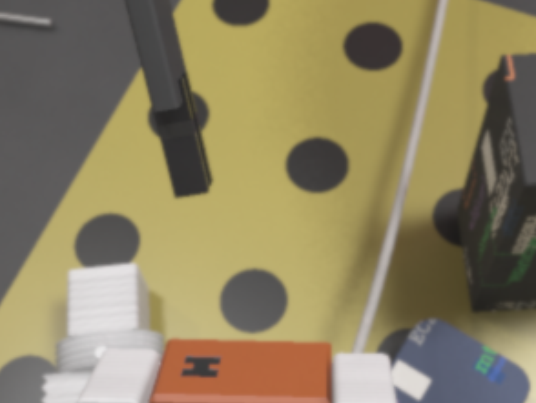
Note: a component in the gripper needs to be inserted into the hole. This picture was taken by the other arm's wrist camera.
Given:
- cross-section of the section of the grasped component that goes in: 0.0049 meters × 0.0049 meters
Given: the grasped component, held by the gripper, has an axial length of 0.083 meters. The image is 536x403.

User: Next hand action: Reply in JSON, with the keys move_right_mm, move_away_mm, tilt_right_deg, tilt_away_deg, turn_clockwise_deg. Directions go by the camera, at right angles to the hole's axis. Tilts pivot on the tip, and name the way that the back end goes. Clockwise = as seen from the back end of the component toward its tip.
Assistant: {"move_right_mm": -0.2, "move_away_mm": 0.0, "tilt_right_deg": 11, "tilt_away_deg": -5, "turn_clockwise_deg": 0}

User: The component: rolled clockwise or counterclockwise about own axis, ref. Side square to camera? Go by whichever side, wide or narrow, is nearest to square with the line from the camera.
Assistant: clockwise

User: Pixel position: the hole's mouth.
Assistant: [201, 366]

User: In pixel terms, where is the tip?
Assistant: [194, 190]

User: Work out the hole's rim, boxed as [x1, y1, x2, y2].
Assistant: [181, 356, 220, 376]

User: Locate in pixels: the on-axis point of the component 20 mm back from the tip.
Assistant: [161, 53]

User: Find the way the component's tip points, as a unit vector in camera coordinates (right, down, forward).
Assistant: [0.18, 0.92, 0.35]

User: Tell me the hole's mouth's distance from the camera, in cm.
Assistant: 14.5 cm

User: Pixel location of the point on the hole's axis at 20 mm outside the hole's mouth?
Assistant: [196, 252]

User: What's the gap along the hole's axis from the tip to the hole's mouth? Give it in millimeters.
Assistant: 30.1 mm

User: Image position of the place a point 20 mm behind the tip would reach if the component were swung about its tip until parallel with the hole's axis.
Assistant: [188, 53]

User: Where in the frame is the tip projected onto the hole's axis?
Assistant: [193, 190]

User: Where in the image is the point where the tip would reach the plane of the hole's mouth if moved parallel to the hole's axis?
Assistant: [202, 366]
